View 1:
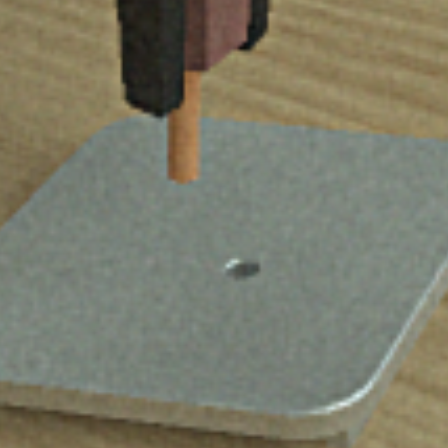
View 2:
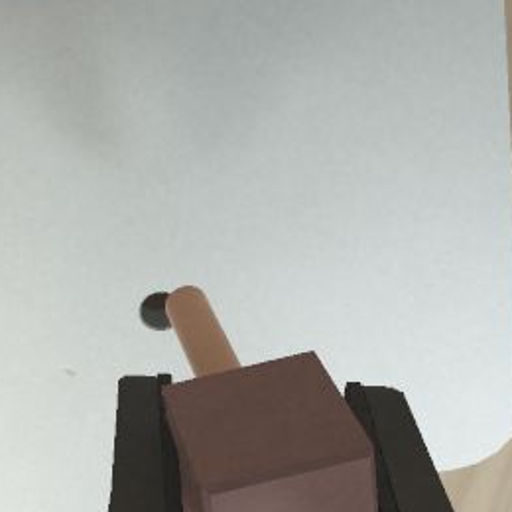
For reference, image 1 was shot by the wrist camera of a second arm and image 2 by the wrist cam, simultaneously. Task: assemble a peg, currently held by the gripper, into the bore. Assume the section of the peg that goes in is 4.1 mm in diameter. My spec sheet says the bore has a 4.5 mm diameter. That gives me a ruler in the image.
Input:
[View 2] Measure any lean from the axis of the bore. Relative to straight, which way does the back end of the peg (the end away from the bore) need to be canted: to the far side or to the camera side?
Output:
Camera side
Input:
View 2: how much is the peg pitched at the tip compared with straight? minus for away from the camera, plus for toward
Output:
+4°
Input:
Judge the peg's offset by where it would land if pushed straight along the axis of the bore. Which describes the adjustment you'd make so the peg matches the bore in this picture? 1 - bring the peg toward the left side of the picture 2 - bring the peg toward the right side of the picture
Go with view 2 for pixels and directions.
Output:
1
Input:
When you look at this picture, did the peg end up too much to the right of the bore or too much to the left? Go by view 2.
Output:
right
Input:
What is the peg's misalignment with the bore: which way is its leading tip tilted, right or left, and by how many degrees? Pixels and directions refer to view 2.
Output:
Left, 7 degrees
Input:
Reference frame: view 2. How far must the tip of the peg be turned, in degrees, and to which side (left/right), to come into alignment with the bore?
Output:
7 degrees, right
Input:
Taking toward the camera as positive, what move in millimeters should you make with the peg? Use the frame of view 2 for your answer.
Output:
-8.2 mm
